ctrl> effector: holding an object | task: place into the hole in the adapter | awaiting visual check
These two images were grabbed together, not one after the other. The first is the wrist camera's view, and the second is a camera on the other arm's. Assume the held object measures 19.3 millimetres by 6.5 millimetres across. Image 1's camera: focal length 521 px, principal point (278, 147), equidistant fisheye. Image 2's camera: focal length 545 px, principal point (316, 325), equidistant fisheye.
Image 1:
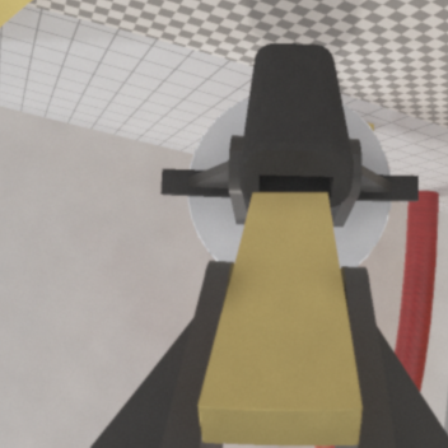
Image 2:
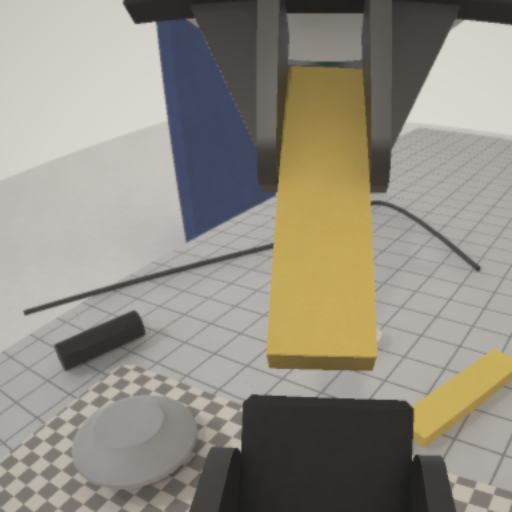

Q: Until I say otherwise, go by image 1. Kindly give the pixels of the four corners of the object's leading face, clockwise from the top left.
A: (253, 192), (327, 192), (326, 215), (253, 215)

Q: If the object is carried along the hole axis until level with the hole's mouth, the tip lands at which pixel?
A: (290, 190)

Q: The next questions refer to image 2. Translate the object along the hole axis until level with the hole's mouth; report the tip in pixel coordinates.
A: (319, 397)

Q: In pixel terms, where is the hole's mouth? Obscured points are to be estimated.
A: (328, 397)

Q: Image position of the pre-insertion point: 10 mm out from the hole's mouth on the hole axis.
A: (330, 342)

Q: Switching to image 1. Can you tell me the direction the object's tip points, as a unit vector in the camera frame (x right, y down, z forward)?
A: [0.04, -0.23, 0.97]

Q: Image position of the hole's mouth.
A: (295, 186)

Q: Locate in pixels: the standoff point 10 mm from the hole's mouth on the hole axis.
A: (296, 210)

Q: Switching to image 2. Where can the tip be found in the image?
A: (321, 363)

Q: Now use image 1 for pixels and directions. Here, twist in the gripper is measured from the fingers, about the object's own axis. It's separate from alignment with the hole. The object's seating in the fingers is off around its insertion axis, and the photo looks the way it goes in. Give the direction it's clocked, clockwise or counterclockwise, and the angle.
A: counterclockwise, 2°

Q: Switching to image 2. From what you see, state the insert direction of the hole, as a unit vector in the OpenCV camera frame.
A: [-0.04, 0.99, -0.13]

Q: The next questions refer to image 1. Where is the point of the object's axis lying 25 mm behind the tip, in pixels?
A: (288, 242)

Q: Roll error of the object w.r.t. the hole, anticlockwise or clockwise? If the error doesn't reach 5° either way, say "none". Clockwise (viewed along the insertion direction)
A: none

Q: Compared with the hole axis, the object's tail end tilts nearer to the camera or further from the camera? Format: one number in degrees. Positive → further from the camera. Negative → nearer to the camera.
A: -20

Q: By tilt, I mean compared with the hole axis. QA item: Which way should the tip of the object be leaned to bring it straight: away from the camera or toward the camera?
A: The tip should be leaned 20° toward the camera.

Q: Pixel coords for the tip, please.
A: (290, 204)

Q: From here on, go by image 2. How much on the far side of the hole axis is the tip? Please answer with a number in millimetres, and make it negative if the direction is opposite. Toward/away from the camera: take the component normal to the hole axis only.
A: -1.3
